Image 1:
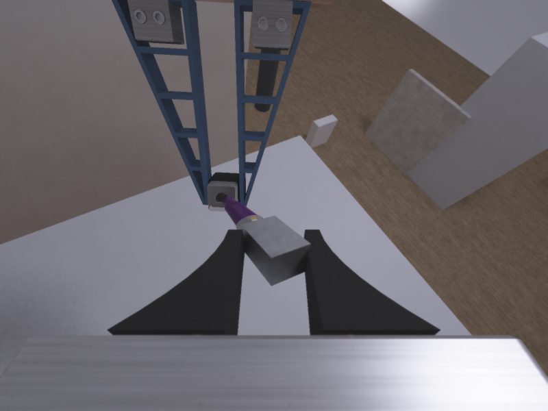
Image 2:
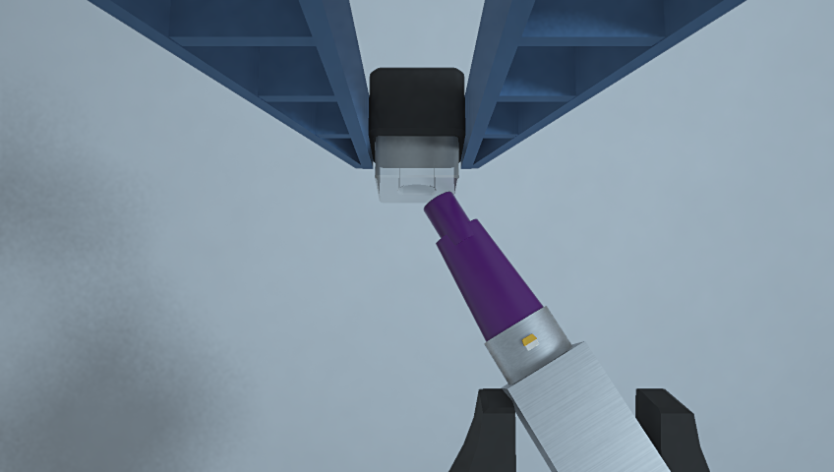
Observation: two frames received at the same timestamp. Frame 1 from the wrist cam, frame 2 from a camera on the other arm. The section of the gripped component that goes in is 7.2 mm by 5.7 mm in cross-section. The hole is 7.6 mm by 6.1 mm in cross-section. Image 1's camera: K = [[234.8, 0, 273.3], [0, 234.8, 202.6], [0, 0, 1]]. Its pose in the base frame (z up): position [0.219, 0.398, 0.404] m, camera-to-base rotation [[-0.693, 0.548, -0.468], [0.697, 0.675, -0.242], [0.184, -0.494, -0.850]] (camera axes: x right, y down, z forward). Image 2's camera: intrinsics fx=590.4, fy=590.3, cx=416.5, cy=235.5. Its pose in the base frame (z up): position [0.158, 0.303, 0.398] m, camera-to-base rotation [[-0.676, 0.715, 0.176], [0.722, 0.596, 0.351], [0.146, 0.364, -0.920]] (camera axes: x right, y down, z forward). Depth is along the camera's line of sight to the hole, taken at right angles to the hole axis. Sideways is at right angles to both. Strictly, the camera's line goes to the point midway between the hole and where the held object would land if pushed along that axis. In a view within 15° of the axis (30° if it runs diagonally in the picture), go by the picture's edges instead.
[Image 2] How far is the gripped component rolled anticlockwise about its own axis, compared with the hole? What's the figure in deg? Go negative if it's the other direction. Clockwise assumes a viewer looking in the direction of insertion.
3
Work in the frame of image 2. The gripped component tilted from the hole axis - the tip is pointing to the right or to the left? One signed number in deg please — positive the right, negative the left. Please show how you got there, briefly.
Tip at [437, 200]
50 mm back along its center line: [571, 414]
If it were straight, that would be at [439, 452]
The difference has a component of 133.4 px to the right
At about 5.26 px/mm, that's 133.4 / 5.26 = 25.4 mm
Its tail end leans asin(25.4 / 50) = 31° that way, so its tip points to the left
Answer: -31
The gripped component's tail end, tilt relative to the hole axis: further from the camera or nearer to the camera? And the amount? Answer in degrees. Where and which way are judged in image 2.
1° further
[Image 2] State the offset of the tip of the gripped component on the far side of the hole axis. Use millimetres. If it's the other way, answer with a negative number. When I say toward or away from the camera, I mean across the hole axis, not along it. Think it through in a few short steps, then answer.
Image 2: tip at [437, 200], hole at [416, 191]
Image 1: tip at [228, 201], hole at [221, 199]
Let g be the gap along the axis, d the offset away from image 2's camera, and s the offset to the right in image 2
s ≈ 4.3 mm
In image 2 it looks 2.0 mm out along the axis: 0.94 g + 0.33 d - 0.01 s = 2.0
In image 1 it looks -0.5 mm out along the axis: 0.42 g + 0.79 d - 0.44 s = -0.5
Solving: g = 1.9 mm, d = 0.7 mm
Answer: 0.7
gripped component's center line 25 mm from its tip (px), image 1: [245, 219]
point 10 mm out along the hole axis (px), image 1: [217, 205]
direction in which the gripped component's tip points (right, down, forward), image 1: [-0.51, -0.36, 0.78]
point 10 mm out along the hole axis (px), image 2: [416, 237]
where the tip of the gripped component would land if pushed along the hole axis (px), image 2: [437, 192]
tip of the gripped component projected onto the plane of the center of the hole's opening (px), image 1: [228, 200]
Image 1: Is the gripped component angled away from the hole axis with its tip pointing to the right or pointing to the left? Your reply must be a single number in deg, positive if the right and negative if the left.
-27
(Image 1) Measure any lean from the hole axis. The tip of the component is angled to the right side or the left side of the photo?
It is angled to the left side.
